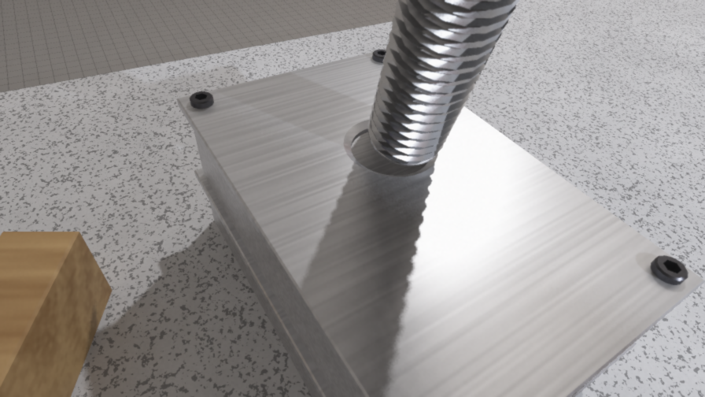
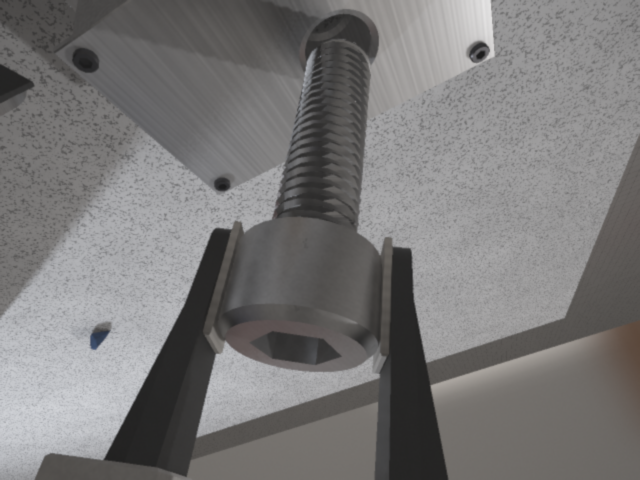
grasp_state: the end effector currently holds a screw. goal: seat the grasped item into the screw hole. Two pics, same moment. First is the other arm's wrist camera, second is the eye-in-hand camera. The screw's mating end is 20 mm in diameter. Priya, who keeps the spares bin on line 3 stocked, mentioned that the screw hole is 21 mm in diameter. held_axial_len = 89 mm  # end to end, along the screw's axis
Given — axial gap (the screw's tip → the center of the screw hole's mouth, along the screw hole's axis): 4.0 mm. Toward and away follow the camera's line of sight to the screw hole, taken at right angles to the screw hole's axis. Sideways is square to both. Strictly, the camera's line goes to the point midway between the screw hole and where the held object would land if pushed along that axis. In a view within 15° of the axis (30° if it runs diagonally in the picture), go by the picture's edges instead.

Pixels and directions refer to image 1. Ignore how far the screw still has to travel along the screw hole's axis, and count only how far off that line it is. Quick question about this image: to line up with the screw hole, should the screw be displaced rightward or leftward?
It should be displaced leftward.

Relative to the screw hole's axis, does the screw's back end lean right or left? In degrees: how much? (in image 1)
5° right

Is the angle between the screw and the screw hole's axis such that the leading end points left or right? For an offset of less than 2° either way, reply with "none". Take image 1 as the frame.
left

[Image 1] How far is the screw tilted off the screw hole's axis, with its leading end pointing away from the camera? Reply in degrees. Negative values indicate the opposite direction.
+19

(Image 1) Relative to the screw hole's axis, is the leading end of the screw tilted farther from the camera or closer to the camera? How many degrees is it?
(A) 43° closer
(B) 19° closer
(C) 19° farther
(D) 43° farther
C
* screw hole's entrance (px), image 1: (391, 145)
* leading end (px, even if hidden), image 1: (405, 134)
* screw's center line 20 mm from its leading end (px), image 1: (425, 81)
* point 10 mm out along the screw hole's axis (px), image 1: (396, 112)
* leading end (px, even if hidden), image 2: (339, 68)
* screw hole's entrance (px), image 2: (339, 51)
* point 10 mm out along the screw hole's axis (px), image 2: (347, 70)
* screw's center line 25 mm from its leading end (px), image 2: (330, 123)
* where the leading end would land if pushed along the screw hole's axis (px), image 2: (336, 60)
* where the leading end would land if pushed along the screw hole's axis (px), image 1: (402, 146)

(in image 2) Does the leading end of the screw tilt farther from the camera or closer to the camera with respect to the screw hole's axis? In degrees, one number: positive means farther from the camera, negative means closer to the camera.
+8

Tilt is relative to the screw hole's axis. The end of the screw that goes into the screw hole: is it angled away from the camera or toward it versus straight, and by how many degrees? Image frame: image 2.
Away from the camera, 8°
